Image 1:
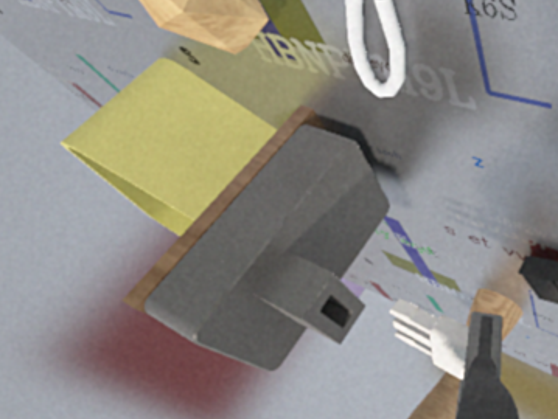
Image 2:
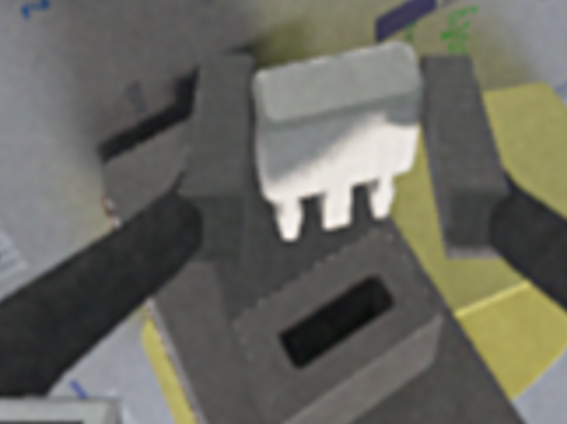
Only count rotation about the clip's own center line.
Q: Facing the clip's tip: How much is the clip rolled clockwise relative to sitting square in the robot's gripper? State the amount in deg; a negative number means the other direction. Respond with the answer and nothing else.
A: 13

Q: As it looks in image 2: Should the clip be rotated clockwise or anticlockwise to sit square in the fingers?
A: Clockwise

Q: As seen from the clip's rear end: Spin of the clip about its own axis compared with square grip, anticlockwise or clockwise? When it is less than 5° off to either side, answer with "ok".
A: Anticlockwise
